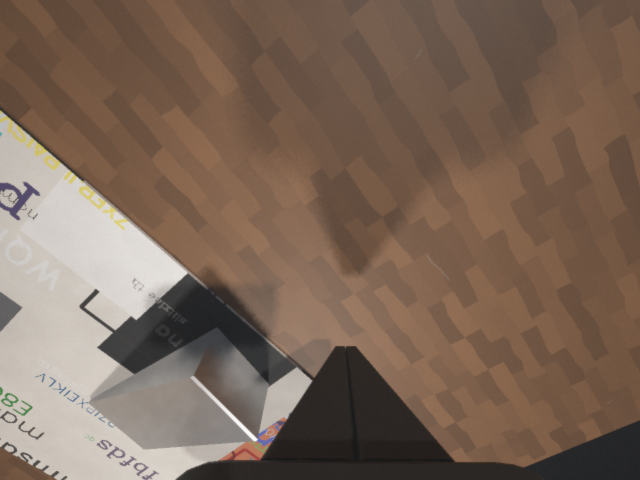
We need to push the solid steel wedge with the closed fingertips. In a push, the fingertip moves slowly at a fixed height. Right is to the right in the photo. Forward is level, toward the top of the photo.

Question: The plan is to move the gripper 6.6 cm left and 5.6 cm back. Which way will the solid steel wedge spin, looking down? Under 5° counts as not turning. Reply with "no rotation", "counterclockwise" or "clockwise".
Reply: clockwise

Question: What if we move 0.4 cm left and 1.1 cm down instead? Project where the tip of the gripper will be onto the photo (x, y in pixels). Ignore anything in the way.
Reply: (335, 342)

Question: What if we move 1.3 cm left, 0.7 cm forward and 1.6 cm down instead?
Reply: (320, 325)

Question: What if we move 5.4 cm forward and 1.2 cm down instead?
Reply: (347, 246)
